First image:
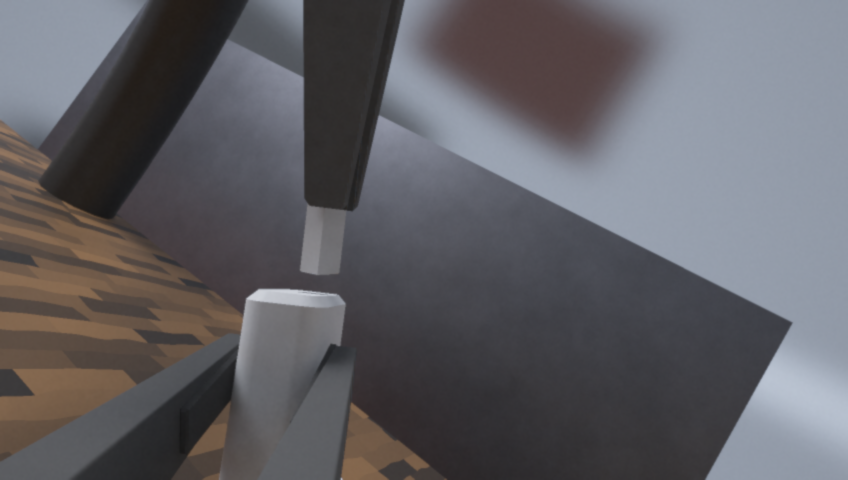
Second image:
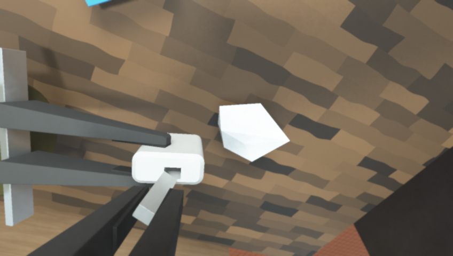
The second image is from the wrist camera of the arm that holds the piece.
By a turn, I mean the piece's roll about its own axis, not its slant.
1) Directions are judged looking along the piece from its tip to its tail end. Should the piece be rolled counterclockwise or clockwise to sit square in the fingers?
clockwise
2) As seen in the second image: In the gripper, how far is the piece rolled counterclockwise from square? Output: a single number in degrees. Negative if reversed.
-30
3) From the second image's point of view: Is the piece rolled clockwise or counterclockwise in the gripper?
clockwise
